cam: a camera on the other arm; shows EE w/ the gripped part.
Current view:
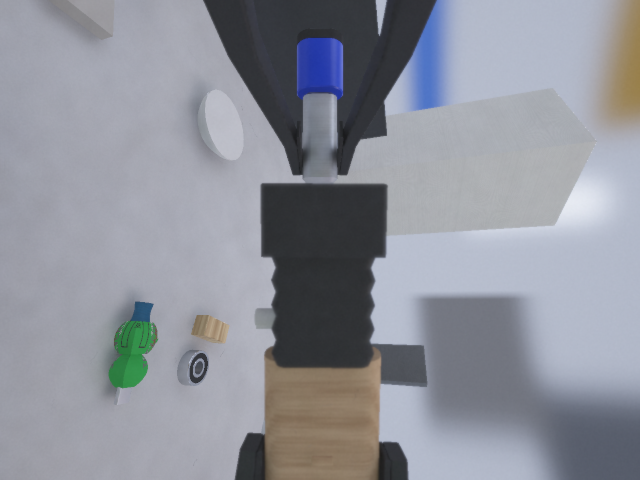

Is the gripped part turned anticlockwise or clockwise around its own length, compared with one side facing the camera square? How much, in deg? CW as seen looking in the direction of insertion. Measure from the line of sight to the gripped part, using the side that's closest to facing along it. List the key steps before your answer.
Across its leading end, its midline runs from (267, 187) to (379, 188)
Square to the camera, that would run from (267, 187) to (380, 188)
So it's rolled about 1° clockwise
So: clockwise, 1°

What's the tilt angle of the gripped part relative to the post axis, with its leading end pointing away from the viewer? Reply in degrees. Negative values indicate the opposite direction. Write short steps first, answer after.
Leading end at (323, 187)
50 mm back along its center line: (322, 374)
If it were straight, that would be at (323, 384)
The difference has a component of 8.7 px away from the viewer
At about 1.68 px/mm, that's 8.7 / 1.68 = 5.2 mm
Its rear end leans asin(5.2 / 50) = 6° that way, so its leading end points toward the viewer
So: -6

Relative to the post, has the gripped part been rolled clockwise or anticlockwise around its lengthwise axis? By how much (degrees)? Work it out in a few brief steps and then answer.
Across its leading end, its midline runs from (267, 187) to (379, 188)
Matched to the post, that would run from (267, 187) to (379, 188)
So it's rolled about 0°
So: 0°

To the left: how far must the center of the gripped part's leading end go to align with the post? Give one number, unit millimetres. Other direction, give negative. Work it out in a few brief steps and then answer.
Leading end at (323, 187), post at (320, 183)
Gap along the axis ≈ 19.0 mm
Pushed straight on, it lands at (323, 115)
Its miss has a component of 3.2 px to the right
Scale that way ≈ 2.54 px/mm
Offset = 3.2 / 2.54 = 1.3 mm
So: 1.3

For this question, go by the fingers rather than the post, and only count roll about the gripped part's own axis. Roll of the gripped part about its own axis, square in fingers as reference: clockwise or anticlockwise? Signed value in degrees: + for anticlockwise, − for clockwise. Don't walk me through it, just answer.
-1

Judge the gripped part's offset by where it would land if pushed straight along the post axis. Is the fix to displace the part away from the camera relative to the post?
Yes

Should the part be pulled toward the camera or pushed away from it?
pushed
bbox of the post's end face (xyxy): [306, 181, 333, 184]
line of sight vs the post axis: 77°
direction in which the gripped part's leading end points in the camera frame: [0.01, -1.00, -0.07]
